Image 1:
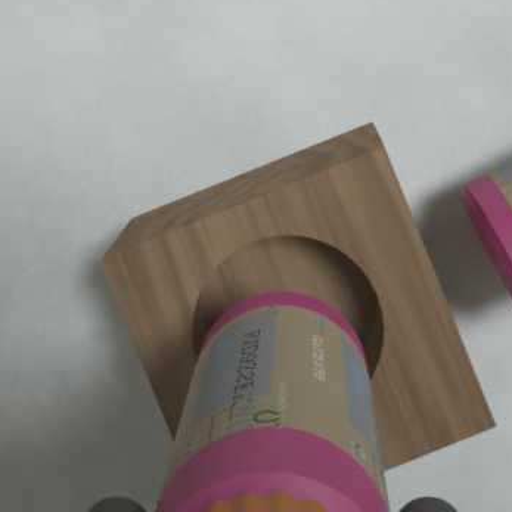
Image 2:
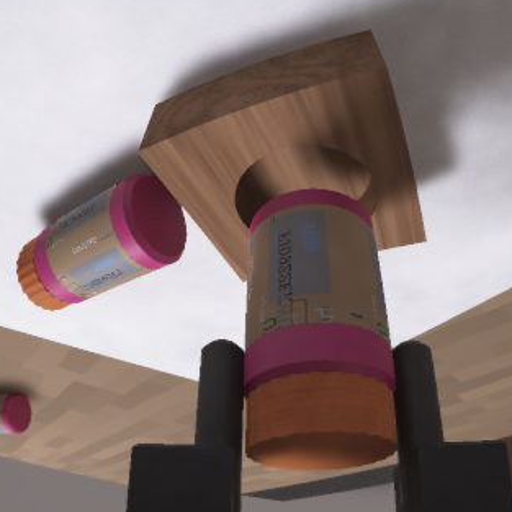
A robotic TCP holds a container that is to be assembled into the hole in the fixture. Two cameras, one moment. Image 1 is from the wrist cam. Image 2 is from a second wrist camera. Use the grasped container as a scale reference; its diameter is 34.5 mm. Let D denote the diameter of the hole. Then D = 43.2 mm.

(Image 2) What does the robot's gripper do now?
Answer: It's lined up and straight, so slide it straight in.
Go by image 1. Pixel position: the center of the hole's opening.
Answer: (288, 331)
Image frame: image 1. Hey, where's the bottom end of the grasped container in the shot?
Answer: (282, 370)
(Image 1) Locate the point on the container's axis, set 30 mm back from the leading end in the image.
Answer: (275, 484)
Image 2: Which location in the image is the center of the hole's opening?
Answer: (306, 201)
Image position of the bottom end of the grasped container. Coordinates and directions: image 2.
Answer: (311, 228)
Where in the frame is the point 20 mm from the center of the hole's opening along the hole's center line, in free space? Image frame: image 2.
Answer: (309, 251)
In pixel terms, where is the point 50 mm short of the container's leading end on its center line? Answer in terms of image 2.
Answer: (319, 393)
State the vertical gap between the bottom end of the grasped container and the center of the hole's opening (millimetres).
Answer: 12.6 mm
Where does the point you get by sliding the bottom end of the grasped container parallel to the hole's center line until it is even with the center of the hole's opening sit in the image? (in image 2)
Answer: (309, 199)
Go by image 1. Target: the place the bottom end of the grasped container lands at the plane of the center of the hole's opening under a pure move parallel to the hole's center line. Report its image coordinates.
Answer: (284, 336)
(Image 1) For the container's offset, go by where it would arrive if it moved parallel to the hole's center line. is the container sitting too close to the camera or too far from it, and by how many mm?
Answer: too far from the camera, 1.3 mm
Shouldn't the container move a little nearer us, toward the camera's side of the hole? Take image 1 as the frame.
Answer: Yes
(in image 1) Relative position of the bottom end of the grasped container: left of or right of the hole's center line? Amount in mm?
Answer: Left, 0.8 mm
